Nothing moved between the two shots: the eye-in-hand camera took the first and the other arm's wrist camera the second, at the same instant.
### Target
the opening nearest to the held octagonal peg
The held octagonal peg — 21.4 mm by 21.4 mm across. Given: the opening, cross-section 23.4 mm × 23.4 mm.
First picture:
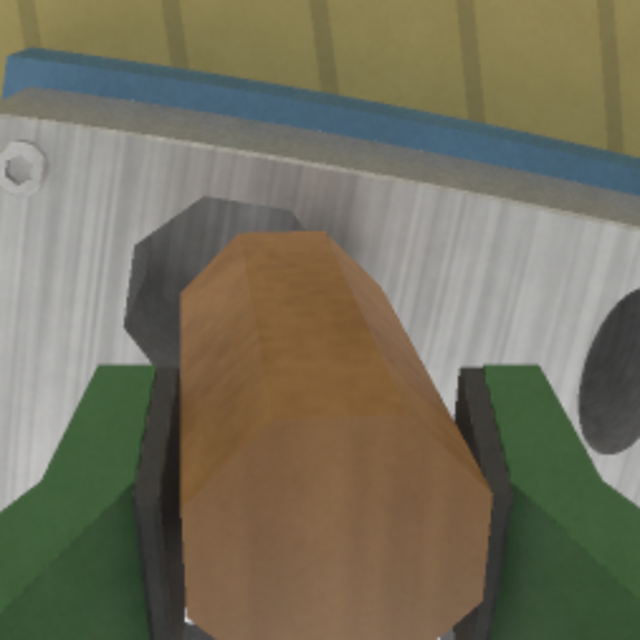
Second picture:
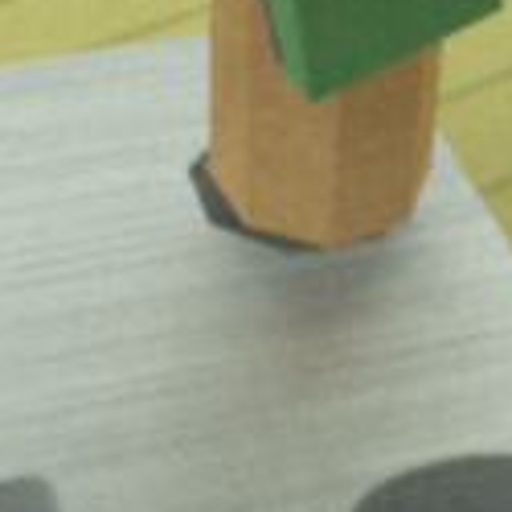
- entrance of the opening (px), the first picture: [230, 303]
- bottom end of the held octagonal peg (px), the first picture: [281, 328]
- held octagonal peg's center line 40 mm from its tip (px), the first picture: [326, 509]
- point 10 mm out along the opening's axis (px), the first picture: [225, 332]
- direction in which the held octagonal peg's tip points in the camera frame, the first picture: [-0.09, -0.40, 0.91]
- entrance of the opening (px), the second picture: [303, 177]
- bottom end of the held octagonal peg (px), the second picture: [320, 166]
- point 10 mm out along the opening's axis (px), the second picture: [304, 98]
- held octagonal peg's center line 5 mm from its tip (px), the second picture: [322, 128]
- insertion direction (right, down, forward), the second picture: [0.00, 0.91, 0.40]
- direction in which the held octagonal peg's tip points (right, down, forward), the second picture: [-0.02, 0.88, 0.48]
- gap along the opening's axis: 5.5 mm
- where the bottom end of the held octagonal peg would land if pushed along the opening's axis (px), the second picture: [319, 211]
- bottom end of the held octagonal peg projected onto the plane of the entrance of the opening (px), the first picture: [282, 312]
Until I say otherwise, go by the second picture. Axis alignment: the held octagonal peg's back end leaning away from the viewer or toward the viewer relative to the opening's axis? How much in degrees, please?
toward, 5.0°
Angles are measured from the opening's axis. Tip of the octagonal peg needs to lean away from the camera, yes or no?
No
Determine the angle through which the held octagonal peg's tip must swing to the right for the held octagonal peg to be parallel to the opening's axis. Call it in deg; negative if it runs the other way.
+1.5
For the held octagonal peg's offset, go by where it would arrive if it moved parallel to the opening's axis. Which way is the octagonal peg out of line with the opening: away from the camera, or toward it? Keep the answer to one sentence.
It is out of line toward the camera.
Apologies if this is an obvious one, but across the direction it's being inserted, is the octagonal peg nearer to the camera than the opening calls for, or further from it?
nearer
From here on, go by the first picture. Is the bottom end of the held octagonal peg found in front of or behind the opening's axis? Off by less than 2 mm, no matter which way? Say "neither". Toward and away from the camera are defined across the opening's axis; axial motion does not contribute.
neither
